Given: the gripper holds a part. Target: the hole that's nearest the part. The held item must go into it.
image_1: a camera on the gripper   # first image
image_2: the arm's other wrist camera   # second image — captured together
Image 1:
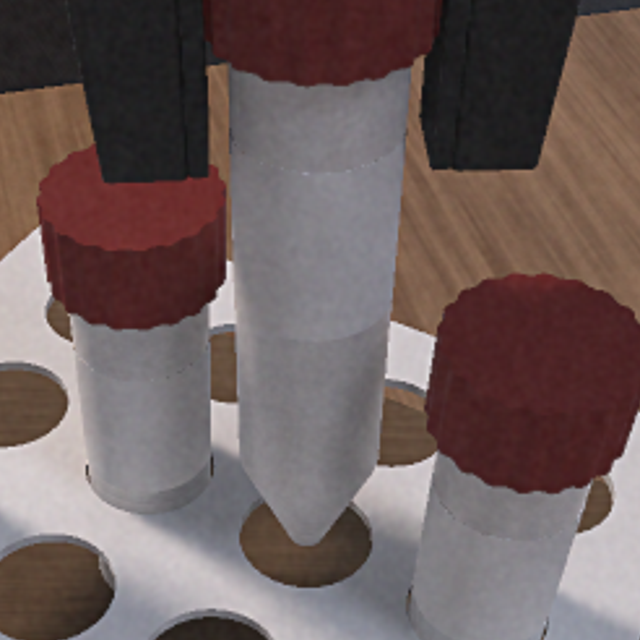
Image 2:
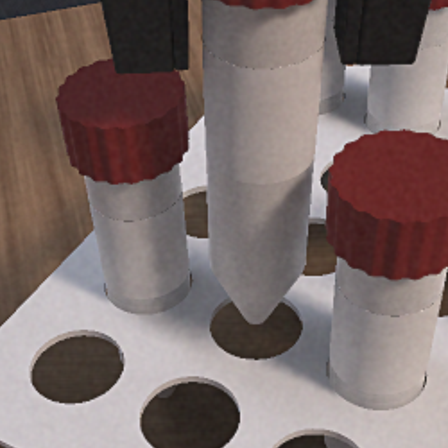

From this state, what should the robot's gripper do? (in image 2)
Move the part 1.0 mm closer to the camera. Then push it straight in.
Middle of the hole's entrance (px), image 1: [305, 534]
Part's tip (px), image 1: [306, 533]
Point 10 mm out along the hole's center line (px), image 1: [309, 487]
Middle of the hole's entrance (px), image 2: [255, 324]
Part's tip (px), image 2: [255, 316]
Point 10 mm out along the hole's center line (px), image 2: [255, 290]
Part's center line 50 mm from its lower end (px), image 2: [261, 112]
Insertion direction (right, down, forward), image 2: [0.06, 0.67, 0.74]
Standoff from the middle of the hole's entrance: 1.4 mm
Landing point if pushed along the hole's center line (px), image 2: [255, 320]
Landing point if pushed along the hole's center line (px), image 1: [306, 540]

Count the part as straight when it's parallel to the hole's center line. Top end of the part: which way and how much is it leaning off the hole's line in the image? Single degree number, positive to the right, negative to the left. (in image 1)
-2°

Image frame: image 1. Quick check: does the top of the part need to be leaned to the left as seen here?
No.
